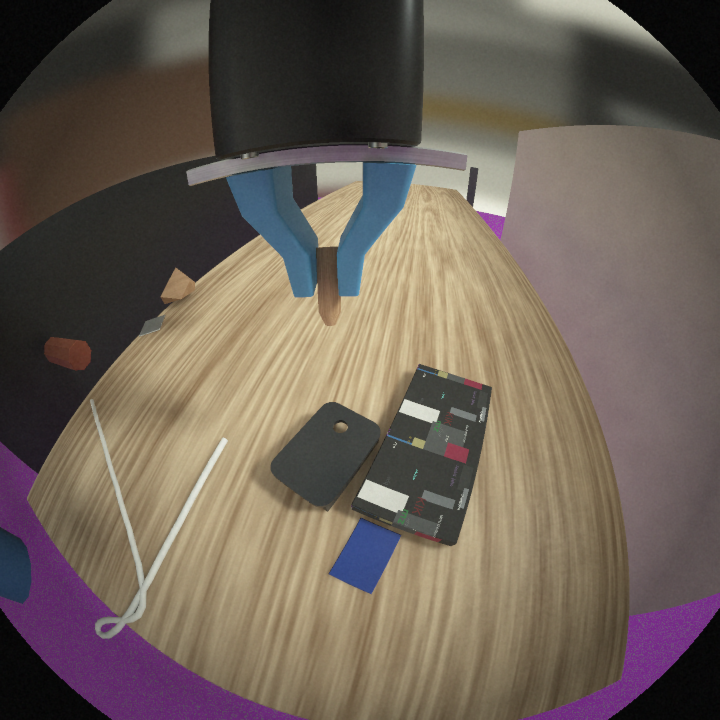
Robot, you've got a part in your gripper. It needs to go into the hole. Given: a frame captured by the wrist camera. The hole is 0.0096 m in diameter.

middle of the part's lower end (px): (330, 324)
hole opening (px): (340, 426)
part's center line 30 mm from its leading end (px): (327, 251)
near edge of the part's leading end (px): (330, 325)
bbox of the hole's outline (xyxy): [332, 420, 348, 432]
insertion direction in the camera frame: [0.00, 0.72, 0.69]
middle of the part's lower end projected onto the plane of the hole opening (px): (340, 426)
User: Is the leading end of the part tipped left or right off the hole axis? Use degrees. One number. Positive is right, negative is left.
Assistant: -2
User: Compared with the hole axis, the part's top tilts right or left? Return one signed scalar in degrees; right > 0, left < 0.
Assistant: 2
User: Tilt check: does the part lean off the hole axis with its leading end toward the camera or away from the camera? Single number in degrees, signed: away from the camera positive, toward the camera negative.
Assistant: -19
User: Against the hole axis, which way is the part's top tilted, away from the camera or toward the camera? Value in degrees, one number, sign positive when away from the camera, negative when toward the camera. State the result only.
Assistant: 19
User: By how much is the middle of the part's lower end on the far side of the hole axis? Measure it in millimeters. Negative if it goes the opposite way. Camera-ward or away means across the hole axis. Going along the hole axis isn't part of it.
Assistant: 0.1
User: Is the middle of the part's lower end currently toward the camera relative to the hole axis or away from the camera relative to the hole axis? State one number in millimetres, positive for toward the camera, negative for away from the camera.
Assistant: -0.1
